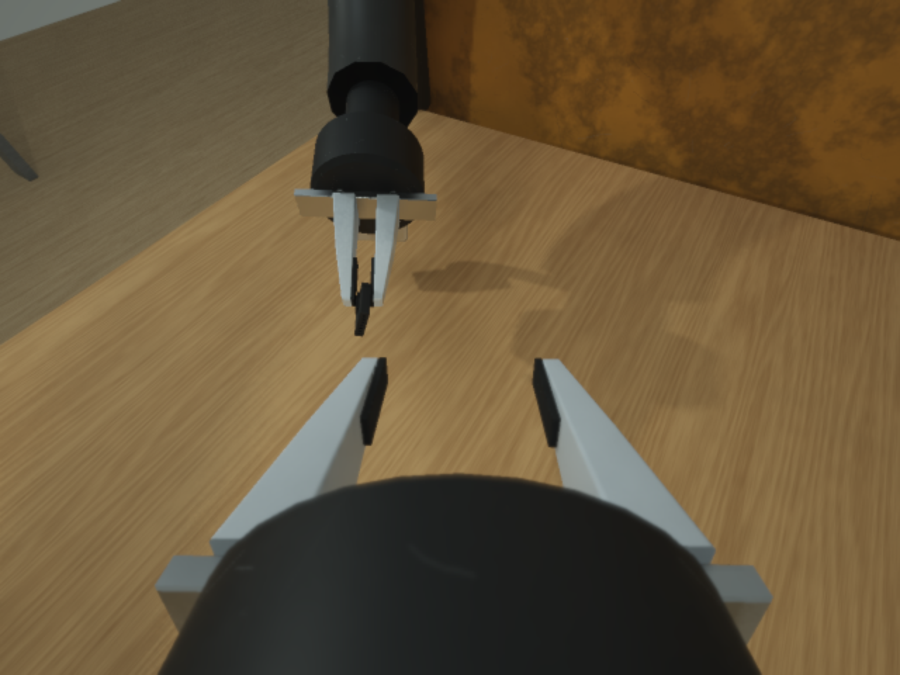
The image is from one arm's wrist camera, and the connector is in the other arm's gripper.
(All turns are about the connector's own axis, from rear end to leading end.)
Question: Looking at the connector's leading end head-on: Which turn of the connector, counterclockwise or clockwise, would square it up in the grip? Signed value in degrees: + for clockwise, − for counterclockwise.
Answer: -13.4
